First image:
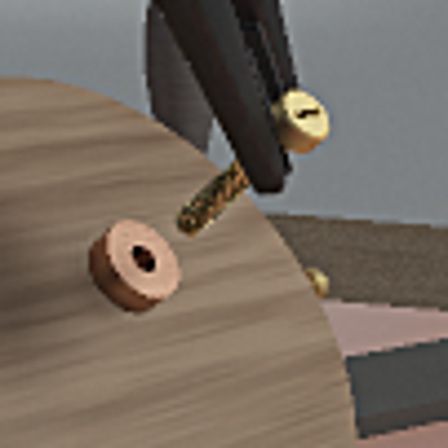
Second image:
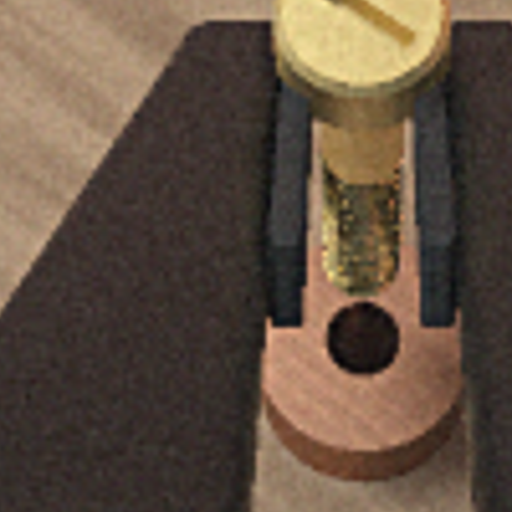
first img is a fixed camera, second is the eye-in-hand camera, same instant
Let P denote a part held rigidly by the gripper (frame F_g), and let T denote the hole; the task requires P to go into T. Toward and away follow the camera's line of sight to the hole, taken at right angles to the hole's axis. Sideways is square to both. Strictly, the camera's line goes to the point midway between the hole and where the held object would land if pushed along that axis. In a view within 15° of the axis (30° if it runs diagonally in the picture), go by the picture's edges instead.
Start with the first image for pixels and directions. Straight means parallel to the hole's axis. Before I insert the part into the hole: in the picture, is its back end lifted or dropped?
Lifted
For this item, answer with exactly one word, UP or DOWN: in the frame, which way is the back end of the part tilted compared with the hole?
UP
